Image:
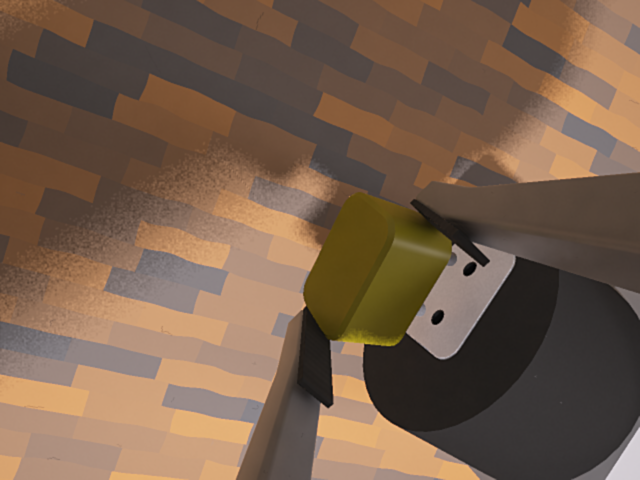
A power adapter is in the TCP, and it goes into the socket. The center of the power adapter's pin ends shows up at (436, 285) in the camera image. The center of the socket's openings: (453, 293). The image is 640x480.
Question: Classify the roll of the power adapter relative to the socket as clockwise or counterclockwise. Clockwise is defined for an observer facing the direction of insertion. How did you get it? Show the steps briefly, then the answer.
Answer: Across its tip, its midline runs from (418, 314) to (455, 253)
Matched to the socket, that would run from (423, 319) to (449, 250)
So it's rolled about 13° clockwise
Final answer: Clockwise
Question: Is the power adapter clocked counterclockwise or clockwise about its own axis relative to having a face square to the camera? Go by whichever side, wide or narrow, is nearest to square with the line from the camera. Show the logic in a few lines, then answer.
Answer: Across its tip, its midline runs from (418, 314) to (455, 253)
Square to the camera, that would run from (429, 321) to (443, 248)
So it's rolled about 25° clockwise
Final answer: Clockwise
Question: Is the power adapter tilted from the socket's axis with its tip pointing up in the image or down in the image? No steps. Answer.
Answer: Up
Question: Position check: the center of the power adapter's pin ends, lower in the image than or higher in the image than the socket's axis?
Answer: Lower
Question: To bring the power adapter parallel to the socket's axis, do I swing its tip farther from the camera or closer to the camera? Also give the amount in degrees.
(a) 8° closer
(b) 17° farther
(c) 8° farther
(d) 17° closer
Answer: d
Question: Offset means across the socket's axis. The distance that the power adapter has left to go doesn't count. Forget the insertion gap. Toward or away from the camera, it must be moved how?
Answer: Away from the camera
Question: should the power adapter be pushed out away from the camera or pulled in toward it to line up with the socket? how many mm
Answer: pushed out away from the camera, 3.9 mm
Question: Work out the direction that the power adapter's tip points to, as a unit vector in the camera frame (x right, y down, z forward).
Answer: [0.82, 0.21, 0.53]
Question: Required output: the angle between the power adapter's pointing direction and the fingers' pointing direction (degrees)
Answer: 62
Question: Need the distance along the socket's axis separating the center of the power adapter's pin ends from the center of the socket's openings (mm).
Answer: 9.7
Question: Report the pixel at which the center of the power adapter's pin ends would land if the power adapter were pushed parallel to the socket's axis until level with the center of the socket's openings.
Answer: (458, 300)
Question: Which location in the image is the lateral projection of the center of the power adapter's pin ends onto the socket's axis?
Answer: (432, 278)
